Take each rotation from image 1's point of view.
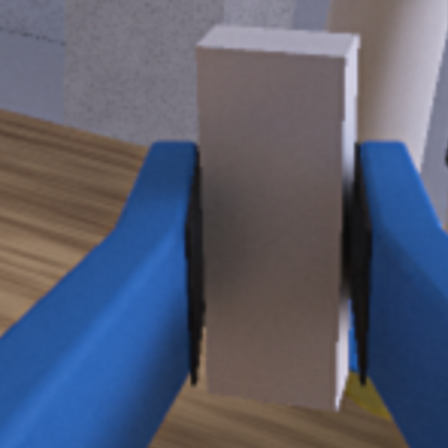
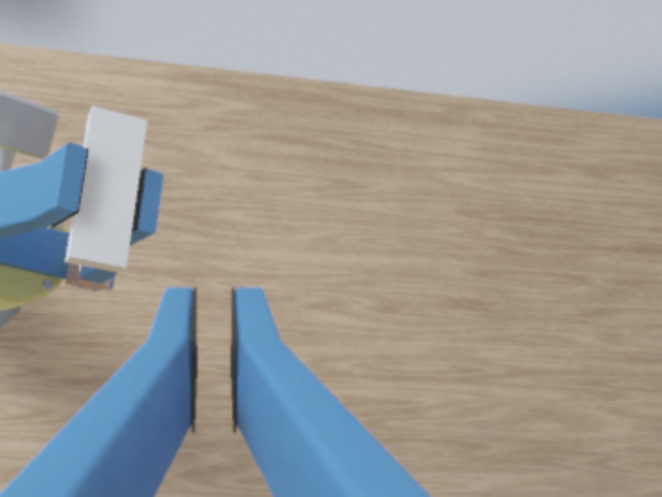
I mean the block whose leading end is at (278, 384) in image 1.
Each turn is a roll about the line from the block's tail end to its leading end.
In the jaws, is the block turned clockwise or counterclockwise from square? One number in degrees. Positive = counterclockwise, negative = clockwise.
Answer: -13
